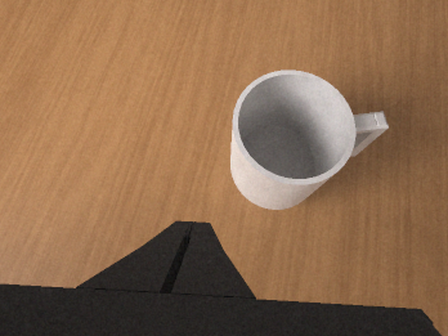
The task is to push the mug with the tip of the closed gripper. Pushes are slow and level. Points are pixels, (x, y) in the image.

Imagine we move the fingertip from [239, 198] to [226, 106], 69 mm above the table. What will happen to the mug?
It slides, and turns clockwise by about 40° (seen from above).
